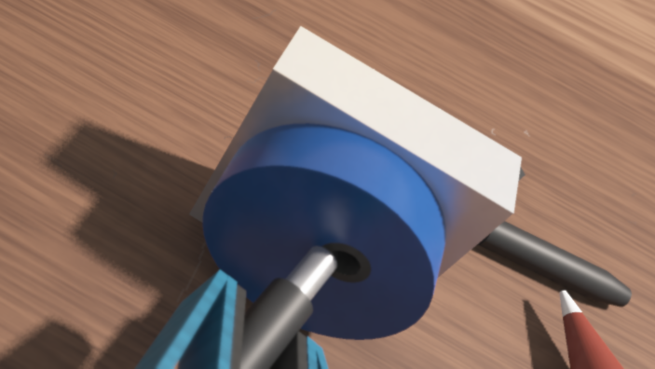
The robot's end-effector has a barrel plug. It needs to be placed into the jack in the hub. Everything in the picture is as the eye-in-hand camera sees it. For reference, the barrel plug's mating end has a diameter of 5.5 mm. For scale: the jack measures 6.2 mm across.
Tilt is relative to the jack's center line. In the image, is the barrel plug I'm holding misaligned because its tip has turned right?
Yes

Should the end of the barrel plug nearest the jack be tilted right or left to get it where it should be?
left

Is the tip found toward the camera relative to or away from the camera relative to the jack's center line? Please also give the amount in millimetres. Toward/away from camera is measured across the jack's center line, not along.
Toward, 0.9 mm

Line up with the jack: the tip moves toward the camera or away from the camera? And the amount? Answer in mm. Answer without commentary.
Away, 0.9 mm

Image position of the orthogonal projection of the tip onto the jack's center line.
[342, 265]

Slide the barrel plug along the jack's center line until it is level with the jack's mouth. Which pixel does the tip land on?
[327, 252]

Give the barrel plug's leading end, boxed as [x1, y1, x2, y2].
[317, 246, 335, 263]

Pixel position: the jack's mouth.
[343, 262]

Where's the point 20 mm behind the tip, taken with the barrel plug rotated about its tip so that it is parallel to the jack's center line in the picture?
[290, 345]

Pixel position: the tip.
[326, 255]

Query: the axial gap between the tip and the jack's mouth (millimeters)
0.7 mm

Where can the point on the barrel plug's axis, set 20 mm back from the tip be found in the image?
[260, 334]

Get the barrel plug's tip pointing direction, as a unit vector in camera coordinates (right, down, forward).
[0.62, -0.53, 0.57]

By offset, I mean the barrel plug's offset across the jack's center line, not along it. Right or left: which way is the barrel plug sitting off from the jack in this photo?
left

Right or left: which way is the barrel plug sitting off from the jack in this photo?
left

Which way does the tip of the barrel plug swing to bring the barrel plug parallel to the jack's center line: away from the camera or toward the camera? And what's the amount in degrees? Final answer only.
Away, 6°

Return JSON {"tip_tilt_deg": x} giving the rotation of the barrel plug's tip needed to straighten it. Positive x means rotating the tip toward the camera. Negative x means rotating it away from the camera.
{"tip_tilt_deg": -6}
